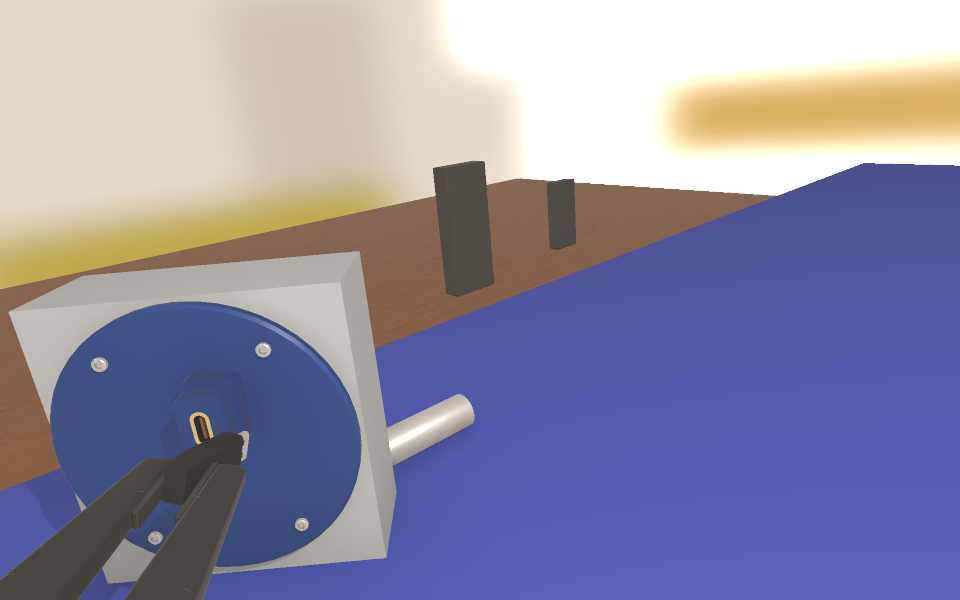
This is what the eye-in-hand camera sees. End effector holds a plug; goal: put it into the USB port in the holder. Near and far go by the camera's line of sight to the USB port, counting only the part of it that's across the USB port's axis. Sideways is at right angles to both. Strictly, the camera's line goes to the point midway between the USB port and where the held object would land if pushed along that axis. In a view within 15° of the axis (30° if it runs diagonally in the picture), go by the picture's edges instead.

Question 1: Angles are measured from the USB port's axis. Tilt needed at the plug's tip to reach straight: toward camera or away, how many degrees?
Toward, 9°
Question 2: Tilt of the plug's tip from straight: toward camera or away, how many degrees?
Away, 9°
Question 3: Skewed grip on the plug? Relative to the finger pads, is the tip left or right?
Right
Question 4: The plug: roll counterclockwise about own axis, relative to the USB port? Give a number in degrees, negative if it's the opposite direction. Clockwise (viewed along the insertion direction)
-13
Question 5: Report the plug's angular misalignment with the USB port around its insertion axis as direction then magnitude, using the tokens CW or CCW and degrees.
CW 13
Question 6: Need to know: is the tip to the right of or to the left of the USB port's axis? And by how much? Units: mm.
Right, 11.8 mm
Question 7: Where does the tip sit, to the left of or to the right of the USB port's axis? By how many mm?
Right, 11.8 mm
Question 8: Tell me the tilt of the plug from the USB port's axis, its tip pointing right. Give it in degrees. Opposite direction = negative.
16
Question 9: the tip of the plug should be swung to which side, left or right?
left
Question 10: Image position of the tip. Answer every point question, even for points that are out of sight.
(244, 445)
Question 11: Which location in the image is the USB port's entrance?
(202, 429)
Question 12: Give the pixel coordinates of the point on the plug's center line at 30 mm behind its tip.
(178, 482)
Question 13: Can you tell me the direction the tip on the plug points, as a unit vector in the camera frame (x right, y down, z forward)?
[0.11, -0.04, 0.99]
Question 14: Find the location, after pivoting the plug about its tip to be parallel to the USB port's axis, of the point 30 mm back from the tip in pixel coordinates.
(200, 517)
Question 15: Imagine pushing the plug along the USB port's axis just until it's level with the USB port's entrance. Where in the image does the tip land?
(247, 440)
